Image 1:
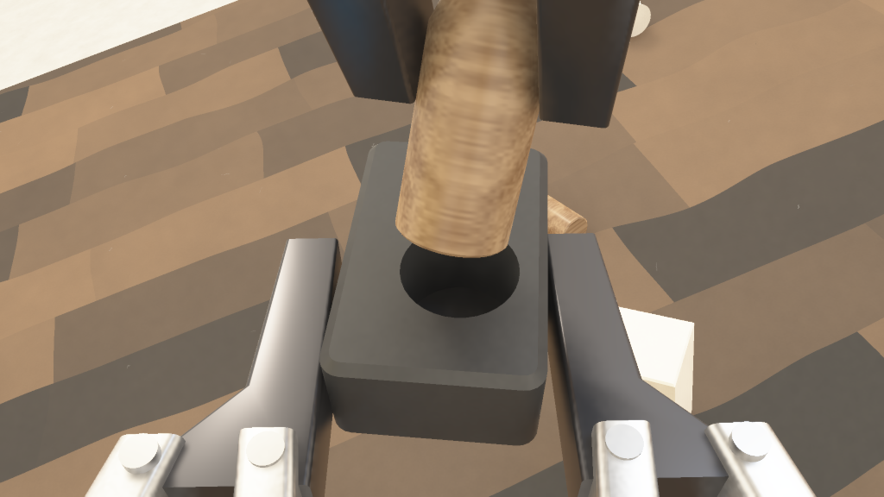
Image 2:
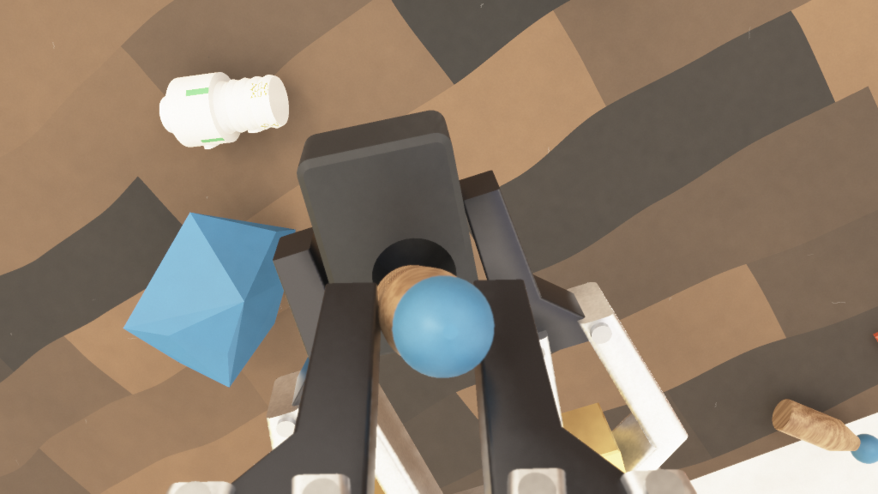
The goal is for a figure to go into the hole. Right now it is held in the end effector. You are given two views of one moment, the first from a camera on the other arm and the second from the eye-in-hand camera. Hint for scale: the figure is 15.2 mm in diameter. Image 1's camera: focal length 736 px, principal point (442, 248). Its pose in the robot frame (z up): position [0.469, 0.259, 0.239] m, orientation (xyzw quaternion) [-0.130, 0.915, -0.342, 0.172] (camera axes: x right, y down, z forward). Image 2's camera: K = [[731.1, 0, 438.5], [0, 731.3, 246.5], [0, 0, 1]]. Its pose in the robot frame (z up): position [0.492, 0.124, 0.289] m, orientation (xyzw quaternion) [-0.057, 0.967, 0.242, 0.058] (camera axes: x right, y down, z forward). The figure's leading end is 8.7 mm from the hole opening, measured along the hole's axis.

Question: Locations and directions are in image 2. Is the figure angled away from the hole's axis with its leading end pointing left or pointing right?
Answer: Left
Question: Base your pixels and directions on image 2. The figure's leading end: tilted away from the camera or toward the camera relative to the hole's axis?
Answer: Away
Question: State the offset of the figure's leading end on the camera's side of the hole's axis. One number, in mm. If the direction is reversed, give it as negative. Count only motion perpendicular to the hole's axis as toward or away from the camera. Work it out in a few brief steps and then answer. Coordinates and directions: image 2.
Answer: Image 2: leading end at (412, 304), hole at (414, 276)
Image 1: leading end at (451, 234), hole at (459, 269)
Let g be the gap along the axis, d the offset away from image 2's camera, and s the offset to the right in image 2
s ≈ -0.9 mm
In image 2 it looks 5.4 mm out along the axis: 0.48 g + 0.88 d + 0.01 s = 5.4
In image 1 it looks 4.7 mm out along the axis: 0.64 g - 0.75 d - 0.16 s = 4.7
Solving: g = 8.7 mm, d = 1.4 mm
So: -1.4
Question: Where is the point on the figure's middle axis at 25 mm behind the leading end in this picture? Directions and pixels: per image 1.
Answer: (489, 43)
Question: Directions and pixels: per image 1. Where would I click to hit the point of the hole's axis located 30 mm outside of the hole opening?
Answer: (460, 98)
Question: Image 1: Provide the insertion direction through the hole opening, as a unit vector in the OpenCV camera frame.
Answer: [0.02, 0.66, 0.75]
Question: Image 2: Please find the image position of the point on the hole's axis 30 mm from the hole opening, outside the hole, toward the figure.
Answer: (422, 363)
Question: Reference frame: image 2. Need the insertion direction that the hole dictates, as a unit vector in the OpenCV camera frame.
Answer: [-0.07, -0.44, 0.89]
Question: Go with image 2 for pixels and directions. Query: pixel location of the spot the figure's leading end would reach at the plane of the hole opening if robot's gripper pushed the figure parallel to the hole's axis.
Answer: (410, 282)
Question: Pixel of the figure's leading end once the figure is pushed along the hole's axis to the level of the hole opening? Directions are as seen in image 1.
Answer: (451, 275)
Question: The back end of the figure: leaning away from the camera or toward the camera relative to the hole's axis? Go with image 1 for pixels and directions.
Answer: Away
